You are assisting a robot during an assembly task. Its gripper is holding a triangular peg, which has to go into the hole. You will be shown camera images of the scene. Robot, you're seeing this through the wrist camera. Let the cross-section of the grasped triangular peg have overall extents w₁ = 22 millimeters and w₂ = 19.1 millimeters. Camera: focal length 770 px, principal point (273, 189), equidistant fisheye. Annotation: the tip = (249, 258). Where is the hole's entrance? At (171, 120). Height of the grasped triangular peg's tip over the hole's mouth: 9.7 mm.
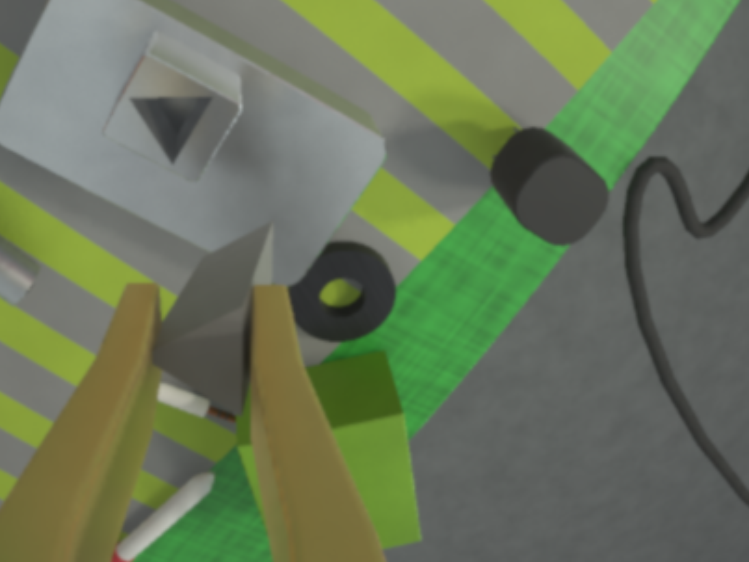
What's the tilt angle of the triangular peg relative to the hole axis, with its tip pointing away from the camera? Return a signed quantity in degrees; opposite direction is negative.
15
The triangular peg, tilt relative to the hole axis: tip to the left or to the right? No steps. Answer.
right
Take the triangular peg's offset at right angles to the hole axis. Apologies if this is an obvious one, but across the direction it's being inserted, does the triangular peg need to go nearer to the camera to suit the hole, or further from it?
nearer
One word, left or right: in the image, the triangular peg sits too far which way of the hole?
right
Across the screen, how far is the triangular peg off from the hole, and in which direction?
22.4 mm to the right
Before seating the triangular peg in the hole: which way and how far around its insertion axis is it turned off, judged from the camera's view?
counterclockwise 30°
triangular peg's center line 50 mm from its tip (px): (224, 319)
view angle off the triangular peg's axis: 16°
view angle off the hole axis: 20°
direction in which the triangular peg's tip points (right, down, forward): [0.07, -0.17, 0.98]
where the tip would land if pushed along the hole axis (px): (248, 241)
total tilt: 17°
